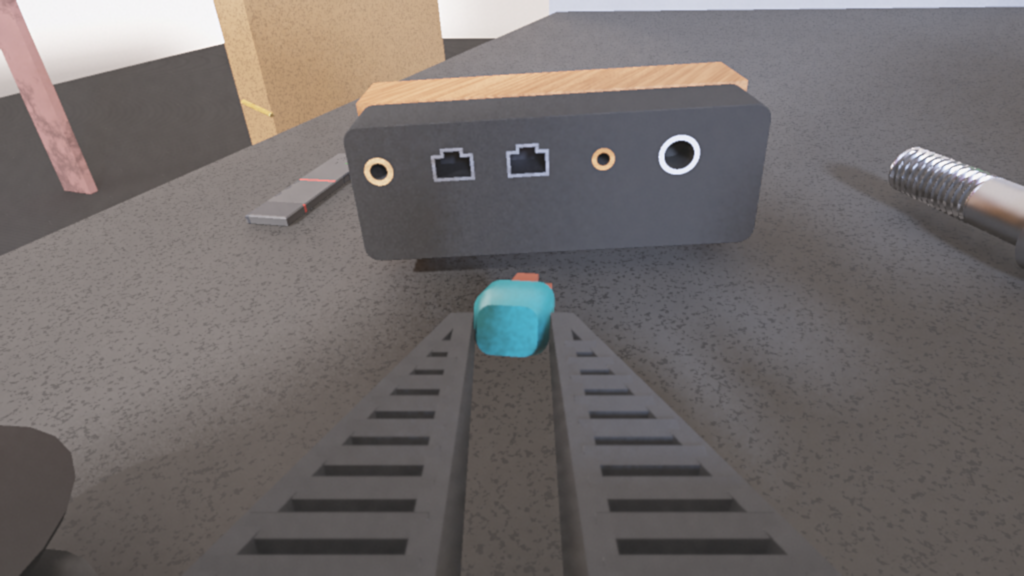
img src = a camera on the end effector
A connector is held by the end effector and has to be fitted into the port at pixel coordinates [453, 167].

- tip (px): (527, 295)
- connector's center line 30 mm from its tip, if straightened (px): (530, 374)
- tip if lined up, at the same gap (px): (426, 279)

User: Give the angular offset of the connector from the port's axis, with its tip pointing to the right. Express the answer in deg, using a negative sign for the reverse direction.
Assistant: +10

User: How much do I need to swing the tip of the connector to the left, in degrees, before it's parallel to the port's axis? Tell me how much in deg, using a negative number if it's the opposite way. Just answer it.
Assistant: +10

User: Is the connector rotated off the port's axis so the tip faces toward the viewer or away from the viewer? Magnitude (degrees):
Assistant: away, 19°

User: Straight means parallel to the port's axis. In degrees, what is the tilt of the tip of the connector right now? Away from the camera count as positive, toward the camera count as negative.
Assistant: +19°

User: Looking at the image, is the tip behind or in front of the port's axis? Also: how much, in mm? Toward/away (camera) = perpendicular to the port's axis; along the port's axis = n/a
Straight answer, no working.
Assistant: behind, 2 mm

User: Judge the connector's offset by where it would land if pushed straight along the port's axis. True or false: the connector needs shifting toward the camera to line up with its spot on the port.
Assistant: True

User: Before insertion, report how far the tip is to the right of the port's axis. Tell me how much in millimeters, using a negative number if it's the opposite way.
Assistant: +24

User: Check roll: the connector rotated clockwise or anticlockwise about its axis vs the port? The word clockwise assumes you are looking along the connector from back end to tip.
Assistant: clockwise

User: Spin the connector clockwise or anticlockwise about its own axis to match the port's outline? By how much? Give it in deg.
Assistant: anticlockwise, 3°
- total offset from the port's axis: 24 mm
